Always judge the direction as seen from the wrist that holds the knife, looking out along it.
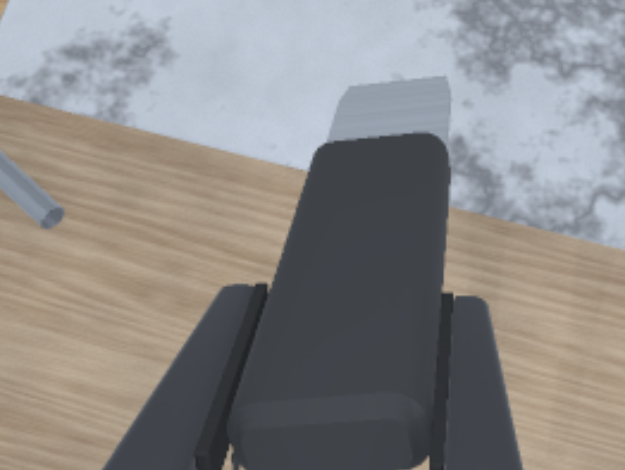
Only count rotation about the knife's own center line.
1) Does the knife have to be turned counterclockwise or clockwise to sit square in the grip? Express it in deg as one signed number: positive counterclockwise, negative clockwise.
-10
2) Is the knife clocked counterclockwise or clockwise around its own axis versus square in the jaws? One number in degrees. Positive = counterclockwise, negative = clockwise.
10
